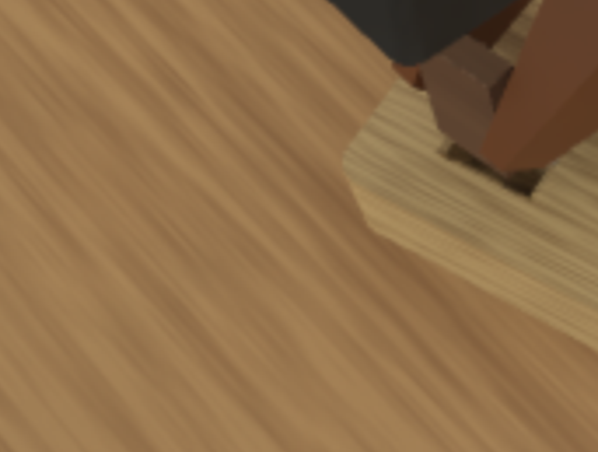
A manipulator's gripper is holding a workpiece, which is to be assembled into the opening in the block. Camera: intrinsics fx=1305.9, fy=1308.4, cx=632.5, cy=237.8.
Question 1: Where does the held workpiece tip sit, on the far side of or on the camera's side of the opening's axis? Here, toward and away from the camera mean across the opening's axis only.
far side
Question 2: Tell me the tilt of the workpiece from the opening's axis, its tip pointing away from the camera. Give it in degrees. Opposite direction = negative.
-2.0
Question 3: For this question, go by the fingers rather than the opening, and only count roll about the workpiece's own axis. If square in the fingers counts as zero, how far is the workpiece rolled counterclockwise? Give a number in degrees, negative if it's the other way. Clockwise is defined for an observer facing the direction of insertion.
7.8
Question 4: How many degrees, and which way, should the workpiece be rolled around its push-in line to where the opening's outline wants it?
8.6° counterclockwise.
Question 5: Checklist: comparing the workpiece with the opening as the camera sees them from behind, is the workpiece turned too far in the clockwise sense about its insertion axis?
Yes
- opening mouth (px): [496, 157]
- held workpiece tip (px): [484, 144]
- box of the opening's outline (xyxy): [444, 120, 549, 194]
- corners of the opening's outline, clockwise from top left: [465, 120], [549, 163], [528, 194], [444, 151]
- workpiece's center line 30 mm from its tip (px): [463, 59]
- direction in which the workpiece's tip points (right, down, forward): [0.02, 0.45, 0.89]
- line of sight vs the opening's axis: 28.9°
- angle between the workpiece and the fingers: 48.4°
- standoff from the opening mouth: 3.1 mm
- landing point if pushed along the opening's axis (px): [485, 152]
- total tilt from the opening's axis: 2.1°
